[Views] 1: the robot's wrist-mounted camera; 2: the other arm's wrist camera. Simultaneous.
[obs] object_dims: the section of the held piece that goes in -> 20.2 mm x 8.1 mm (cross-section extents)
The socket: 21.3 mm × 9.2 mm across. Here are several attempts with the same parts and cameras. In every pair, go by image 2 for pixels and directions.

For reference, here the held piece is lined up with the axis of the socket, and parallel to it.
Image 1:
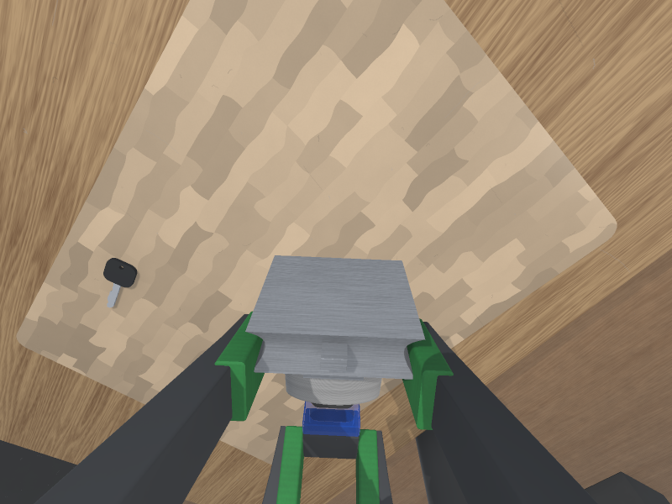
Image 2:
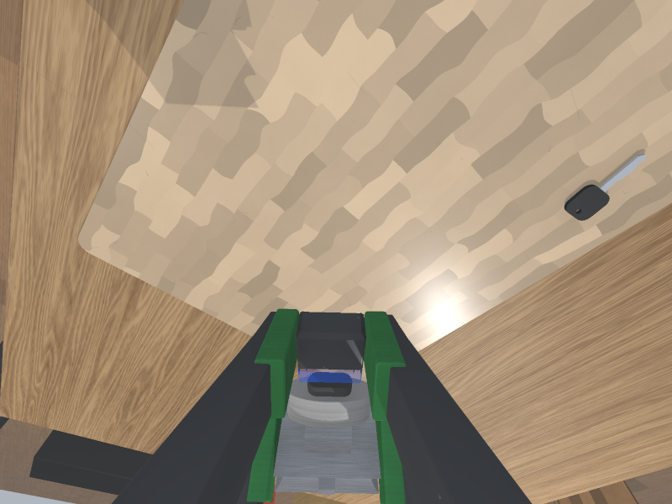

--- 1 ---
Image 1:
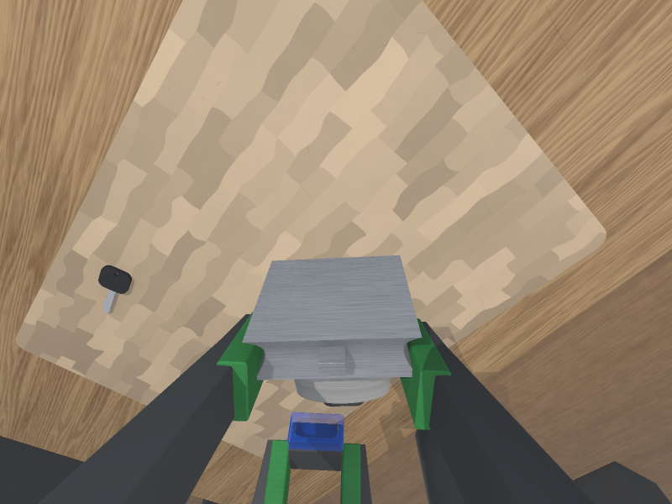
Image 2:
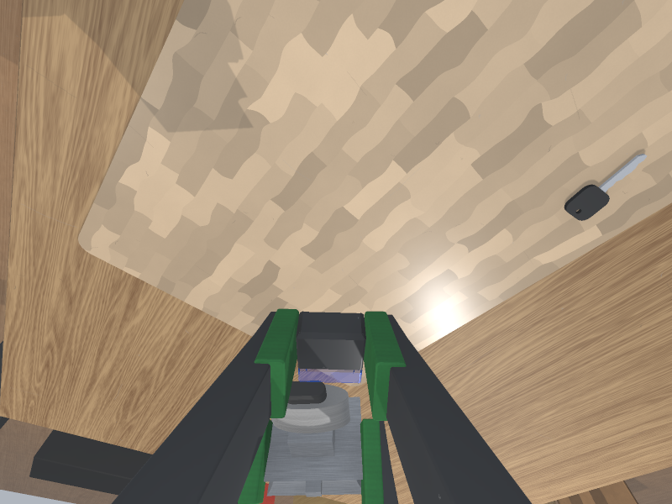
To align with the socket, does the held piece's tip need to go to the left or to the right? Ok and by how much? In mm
11.8 mm right

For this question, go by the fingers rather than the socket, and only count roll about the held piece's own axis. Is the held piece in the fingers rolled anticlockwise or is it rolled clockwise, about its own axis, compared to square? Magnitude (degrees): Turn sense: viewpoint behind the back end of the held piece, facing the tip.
0°

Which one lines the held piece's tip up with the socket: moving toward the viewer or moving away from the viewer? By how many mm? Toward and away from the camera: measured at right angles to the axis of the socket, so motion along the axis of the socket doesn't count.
3.6 mm toward

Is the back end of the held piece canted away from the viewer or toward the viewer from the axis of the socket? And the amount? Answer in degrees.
1° toward
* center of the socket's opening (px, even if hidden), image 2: [330, 368]
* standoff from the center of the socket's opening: 19.3 mm

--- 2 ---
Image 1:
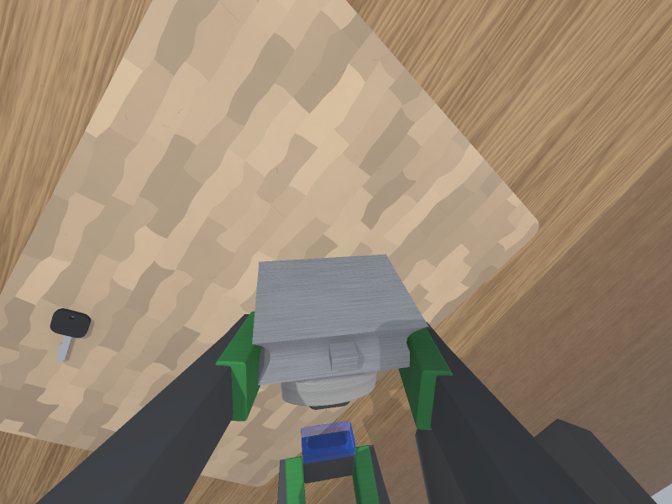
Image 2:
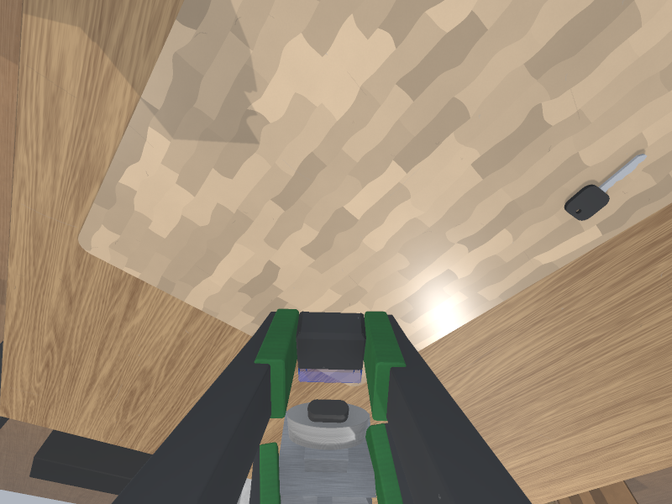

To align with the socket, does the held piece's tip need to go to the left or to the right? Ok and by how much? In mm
0.4 mm right

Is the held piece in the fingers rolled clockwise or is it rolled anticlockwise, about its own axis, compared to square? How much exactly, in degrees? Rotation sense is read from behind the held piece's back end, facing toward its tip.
11° anticlockwise

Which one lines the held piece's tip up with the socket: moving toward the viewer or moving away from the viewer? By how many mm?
0.2 mm away

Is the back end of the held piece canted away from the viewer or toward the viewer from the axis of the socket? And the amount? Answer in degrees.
0°
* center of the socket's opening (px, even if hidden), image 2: [330, 368]
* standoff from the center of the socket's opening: 29.8 mm

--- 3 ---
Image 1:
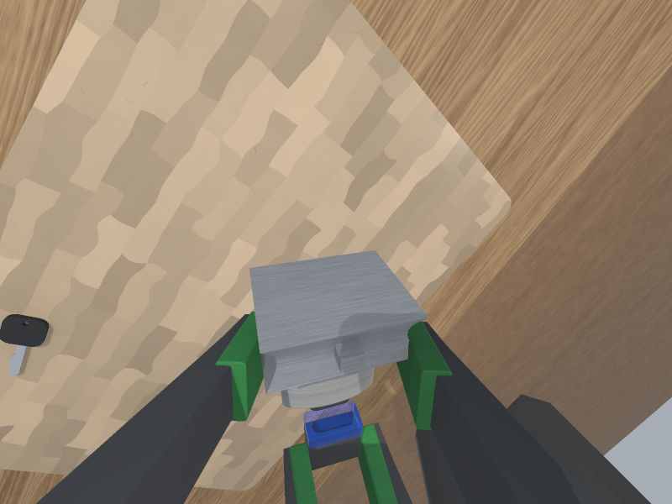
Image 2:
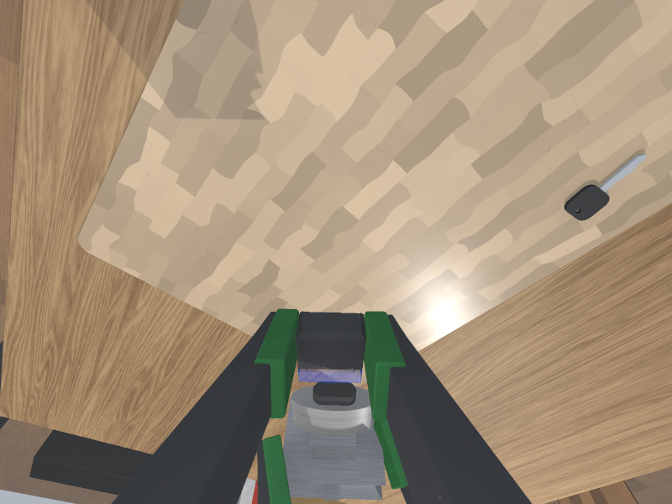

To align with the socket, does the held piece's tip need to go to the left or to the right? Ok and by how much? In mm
2.3 mm left

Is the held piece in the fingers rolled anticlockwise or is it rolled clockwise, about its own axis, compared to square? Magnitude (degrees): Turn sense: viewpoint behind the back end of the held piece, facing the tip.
19° anticlockwise

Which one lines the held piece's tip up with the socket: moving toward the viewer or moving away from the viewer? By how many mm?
0.3 mm toward

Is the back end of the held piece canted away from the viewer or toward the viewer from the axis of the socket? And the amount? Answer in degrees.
0°
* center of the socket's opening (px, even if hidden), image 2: [330, 368]
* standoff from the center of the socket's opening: 15.4 mm

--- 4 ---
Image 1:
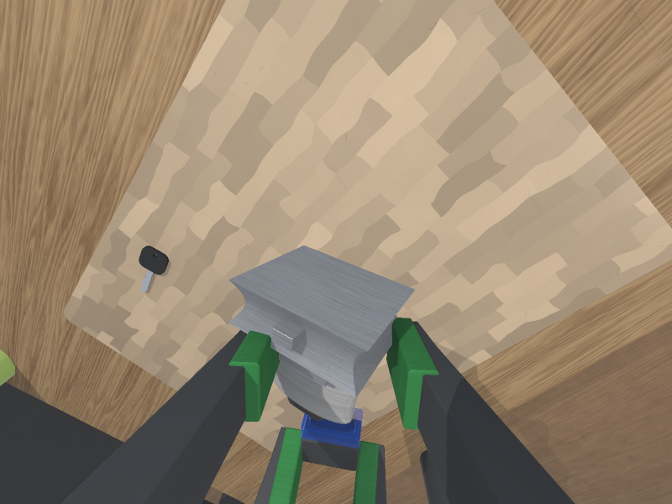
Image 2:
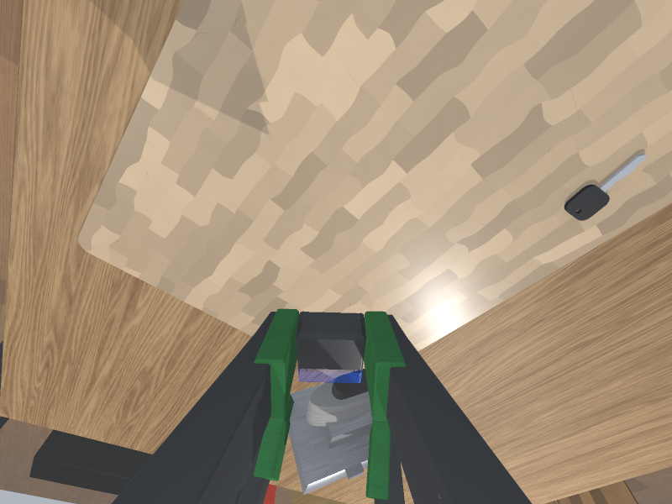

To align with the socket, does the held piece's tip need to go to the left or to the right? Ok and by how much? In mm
11.3 mm left

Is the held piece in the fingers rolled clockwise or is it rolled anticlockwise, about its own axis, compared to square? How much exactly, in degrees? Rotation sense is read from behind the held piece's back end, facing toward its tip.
29° clockwise

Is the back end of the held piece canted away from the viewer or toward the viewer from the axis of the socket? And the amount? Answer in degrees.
7° away
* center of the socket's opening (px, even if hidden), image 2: [330, 368]
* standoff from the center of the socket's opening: 7.0 mm

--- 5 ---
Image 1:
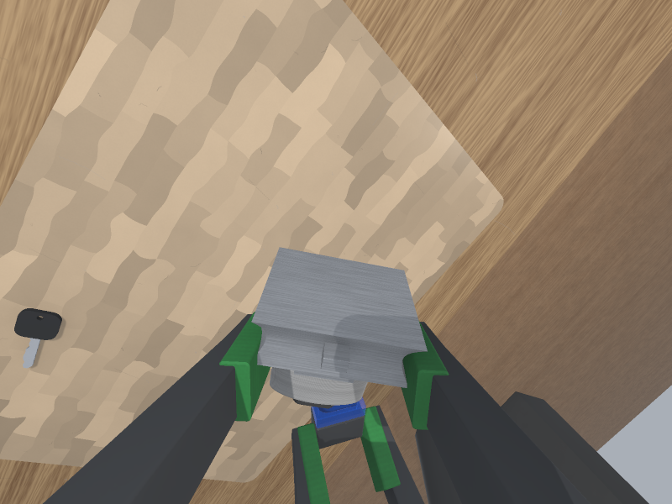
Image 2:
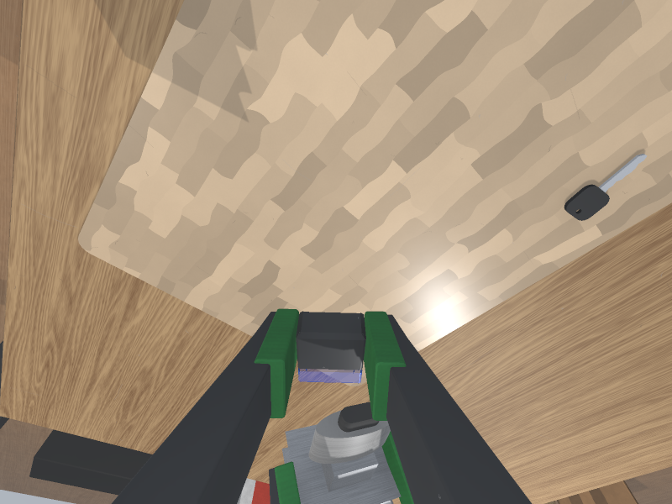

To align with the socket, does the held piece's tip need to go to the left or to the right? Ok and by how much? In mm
15.4 mm left

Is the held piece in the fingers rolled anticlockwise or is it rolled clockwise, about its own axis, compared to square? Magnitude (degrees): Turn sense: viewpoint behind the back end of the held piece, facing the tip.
0°

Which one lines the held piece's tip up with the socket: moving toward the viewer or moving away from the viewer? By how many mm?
6.8 mm away

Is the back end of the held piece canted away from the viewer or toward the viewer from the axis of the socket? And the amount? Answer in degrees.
4° toward
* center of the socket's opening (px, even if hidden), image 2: [330, 368]
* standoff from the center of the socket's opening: 19.2 mm
